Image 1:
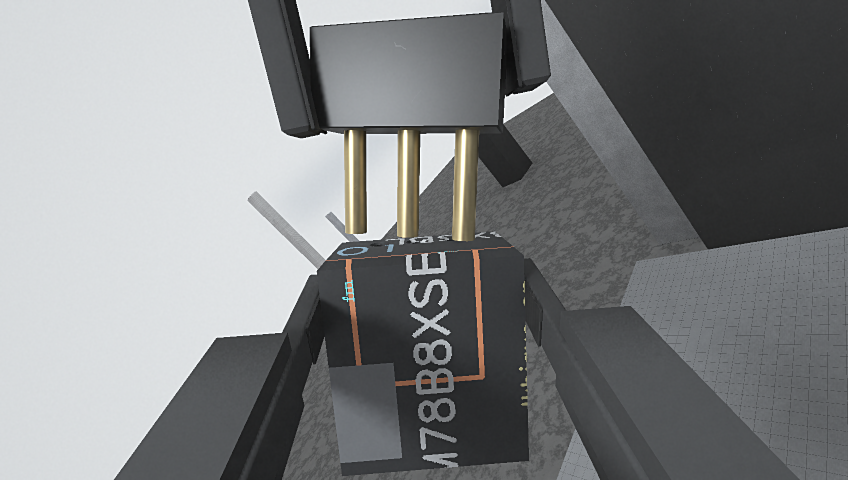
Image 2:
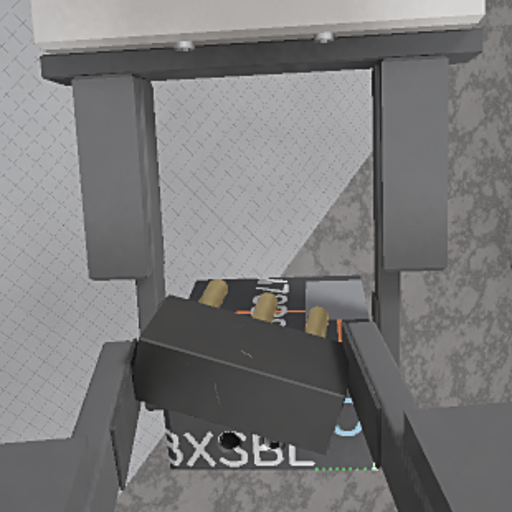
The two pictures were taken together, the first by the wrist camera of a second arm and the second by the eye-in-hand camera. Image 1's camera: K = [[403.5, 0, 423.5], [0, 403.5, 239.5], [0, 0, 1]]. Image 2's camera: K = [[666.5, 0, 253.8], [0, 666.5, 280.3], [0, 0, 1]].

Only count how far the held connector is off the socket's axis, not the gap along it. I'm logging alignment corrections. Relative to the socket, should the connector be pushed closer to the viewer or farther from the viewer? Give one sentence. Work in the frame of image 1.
It should be pushed farther from the viewer.
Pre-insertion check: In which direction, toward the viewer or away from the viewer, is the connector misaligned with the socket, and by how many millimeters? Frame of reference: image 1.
Toward the viewer, 45 mm
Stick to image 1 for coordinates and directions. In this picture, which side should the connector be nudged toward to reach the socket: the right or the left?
It should be nudged toward the right.
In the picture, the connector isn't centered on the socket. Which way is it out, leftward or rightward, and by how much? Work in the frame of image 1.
Leftward, 2 mm
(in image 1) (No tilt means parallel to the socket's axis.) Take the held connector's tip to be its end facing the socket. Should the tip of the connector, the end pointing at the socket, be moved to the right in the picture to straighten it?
Yes
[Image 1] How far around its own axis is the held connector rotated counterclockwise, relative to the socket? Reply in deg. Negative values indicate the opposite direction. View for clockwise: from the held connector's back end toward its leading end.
-16
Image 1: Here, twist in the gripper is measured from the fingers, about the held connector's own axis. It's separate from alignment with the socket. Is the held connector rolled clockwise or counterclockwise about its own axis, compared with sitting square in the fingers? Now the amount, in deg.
Clockwise, 16°
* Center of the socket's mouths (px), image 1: (416, 241)
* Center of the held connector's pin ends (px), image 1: (407, 235)
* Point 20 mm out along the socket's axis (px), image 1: (412, 180)
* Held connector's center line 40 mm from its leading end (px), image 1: (410, 36)
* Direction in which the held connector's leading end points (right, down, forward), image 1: [-0.02, 0.99, 0.17]
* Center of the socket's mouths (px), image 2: (273, 442)
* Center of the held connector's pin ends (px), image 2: (267, 301)
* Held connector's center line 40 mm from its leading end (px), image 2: (234, 395)
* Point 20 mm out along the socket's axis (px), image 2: (269, 490)
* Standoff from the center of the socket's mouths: 10 mm
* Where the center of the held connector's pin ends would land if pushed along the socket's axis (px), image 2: (270, 285)
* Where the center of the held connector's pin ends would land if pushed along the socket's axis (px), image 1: (411, 280)
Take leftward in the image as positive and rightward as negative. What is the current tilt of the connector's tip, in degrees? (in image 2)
-5°
